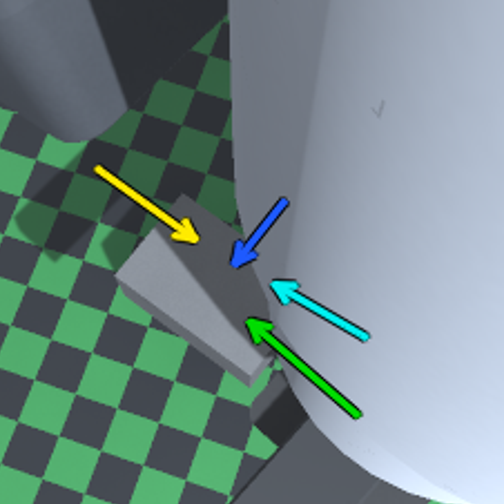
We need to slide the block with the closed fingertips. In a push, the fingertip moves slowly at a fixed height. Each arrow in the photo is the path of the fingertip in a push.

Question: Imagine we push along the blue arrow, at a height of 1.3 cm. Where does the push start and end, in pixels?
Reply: From (284, 201) to (235, 263)

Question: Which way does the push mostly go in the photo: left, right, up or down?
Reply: down

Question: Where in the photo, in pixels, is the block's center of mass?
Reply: (216, 292)

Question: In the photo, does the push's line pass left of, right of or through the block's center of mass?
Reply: Through it

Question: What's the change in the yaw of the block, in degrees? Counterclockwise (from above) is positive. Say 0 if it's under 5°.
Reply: 0
